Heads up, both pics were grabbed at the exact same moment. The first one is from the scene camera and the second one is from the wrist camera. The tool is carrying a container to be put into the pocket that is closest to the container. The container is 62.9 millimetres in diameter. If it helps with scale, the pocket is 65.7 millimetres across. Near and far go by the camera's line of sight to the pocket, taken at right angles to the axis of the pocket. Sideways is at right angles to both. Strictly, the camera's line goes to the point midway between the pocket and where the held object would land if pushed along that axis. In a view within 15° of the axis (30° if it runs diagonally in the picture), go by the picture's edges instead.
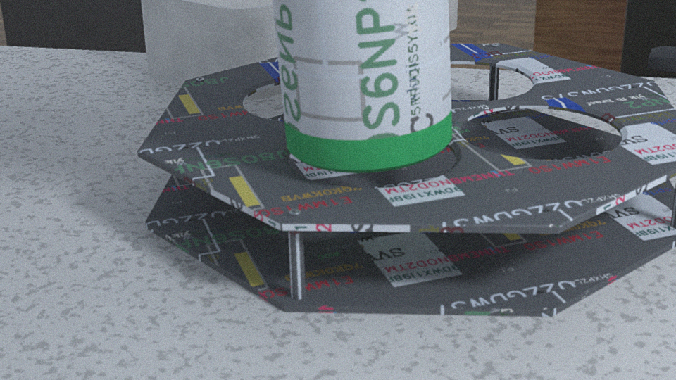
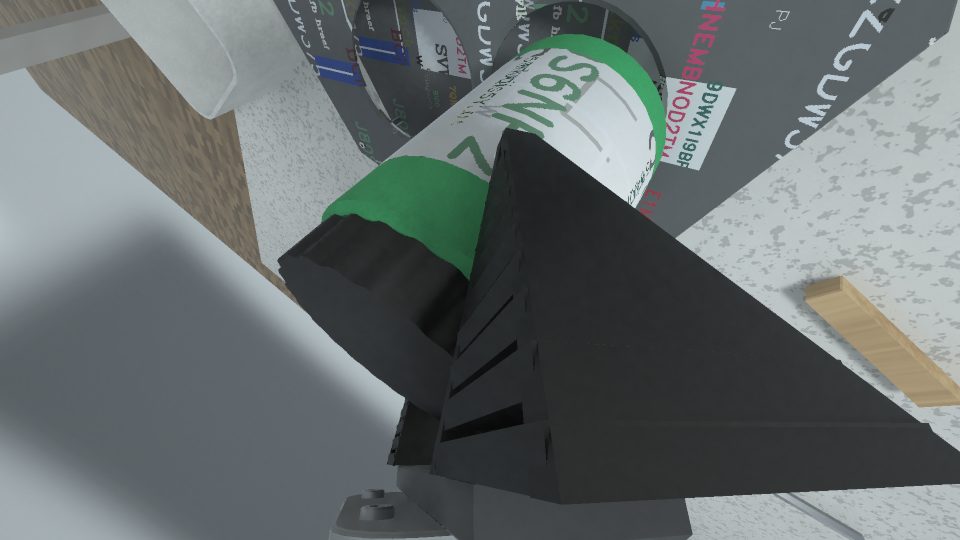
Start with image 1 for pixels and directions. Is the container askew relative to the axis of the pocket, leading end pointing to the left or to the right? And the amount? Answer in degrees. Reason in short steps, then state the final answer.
Leading end at [369, 142]
50 mm back along its center line: [360, 13]
If it were straight, that would be at [368, 12]
The difference has a component of 7.5 px to the left
At about 2.77 px/mm, that's 7.5 / 2.77 = 2.7 mm
Its tail end leans asin(2.7 / 50) = 3° that way, so its leading end points to the right
So: right, 3°
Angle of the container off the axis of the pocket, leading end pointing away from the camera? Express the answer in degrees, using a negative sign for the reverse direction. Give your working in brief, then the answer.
If it were straight, the container would be seen about 69° from end-on
It's seen about 69° from end-on
Its tail end leans 69 - 69 = 0°
So: 0
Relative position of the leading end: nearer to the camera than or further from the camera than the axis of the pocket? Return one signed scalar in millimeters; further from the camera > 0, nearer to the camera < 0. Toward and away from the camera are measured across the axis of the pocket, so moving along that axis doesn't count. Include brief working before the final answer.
Image 1: leading end at [369, 142], pocket at [371, 152]
Image 2: leading end at [572, 131], pocket at [564, 109]
Let g be the gap along the axis, d the offset away from image 1's camera, and s the offset to the right in image 1
s ≈ -0.9 mm
In image 1 it looks 3.9 mm out along the axis: 0.93 g + 0.37 d = 3.9
In image 2 it looks 7.3 mm across the axis (right is positive): -0.96 d - 0.27 s = 7.3
Solving: g = 7.1 mm, d = -7.4 mm
So: -7.4
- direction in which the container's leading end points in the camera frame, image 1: [0.07, 0.91, 0.41]
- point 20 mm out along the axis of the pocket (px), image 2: [540, 134]
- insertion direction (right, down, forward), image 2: [0.52, -0.65, 0.55]
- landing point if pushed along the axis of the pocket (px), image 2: [579, 122]
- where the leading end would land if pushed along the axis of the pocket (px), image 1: [369, 159]
